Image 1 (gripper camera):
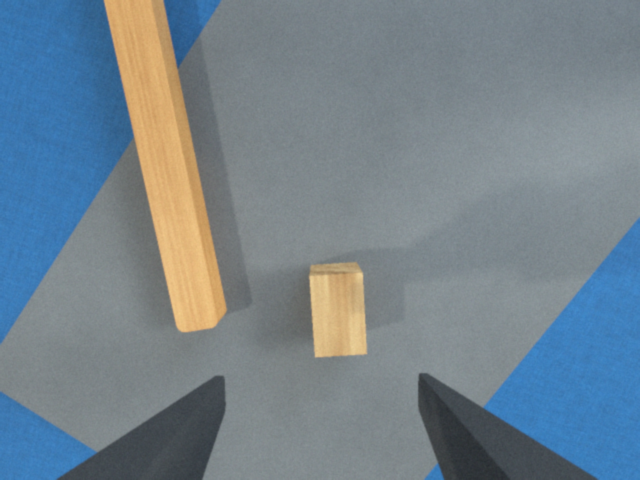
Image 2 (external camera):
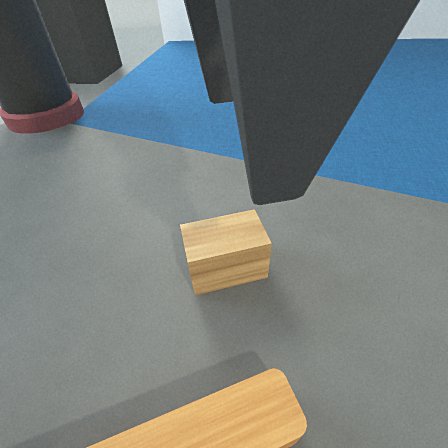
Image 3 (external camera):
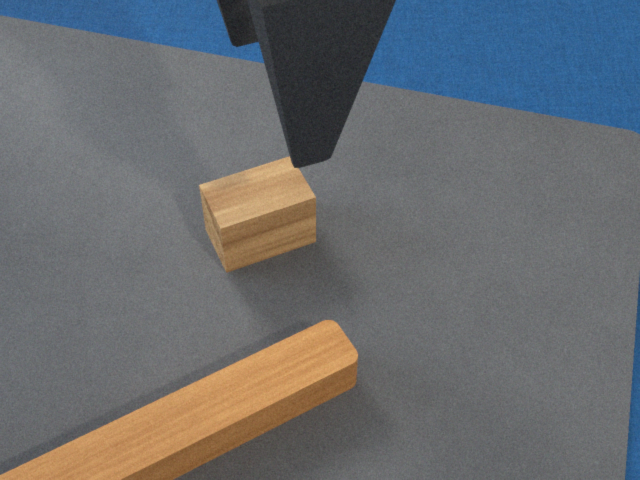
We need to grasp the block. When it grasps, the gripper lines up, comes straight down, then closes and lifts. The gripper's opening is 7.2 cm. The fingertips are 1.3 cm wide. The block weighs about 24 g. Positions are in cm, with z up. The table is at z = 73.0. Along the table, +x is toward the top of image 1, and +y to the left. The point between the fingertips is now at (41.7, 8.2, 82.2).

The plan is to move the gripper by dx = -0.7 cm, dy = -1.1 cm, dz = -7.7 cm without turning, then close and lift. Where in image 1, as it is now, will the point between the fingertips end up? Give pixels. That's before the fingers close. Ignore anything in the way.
(339, 332)

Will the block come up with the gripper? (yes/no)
yes

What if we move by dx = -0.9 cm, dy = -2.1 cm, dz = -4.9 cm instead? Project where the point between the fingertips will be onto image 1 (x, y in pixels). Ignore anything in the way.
(362, 357)

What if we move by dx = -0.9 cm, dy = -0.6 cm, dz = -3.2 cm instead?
(333, 372)

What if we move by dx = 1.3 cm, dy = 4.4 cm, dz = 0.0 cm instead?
(201, 357)
